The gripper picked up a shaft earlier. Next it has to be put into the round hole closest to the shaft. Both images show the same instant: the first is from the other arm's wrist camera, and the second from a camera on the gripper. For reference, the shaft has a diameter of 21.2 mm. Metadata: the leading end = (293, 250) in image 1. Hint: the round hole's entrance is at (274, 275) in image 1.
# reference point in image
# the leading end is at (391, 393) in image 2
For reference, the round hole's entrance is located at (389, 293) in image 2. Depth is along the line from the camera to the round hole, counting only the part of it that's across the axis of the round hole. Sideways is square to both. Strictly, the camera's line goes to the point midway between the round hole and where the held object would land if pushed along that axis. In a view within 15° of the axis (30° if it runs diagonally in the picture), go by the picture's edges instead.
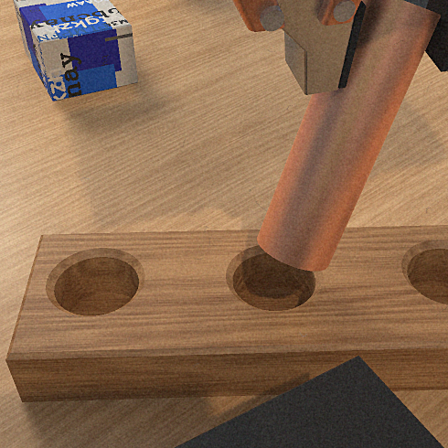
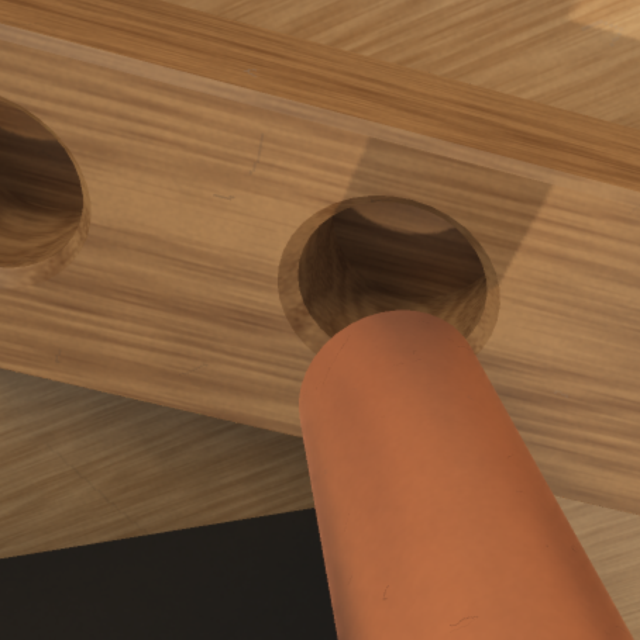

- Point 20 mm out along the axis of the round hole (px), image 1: (277, 223)
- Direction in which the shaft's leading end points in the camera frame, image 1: [-0.32, 0.84, 0.43]
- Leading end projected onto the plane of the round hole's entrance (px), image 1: (290, 285)
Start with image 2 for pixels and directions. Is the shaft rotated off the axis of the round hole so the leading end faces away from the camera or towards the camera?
Away
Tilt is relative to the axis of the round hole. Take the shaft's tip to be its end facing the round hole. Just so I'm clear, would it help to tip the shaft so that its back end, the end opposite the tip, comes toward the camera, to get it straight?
No
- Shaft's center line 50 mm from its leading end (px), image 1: (366, 74)
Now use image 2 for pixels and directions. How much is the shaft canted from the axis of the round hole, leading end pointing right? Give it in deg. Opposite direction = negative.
-17.5
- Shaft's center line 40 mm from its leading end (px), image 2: (470, 614)
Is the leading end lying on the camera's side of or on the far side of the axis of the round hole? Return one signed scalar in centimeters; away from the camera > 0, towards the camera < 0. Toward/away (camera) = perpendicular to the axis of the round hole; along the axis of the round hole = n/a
+0.4
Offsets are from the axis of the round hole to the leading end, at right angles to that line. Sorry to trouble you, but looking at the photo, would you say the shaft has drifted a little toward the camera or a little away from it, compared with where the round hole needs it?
away
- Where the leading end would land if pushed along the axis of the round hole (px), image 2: (415, 327)
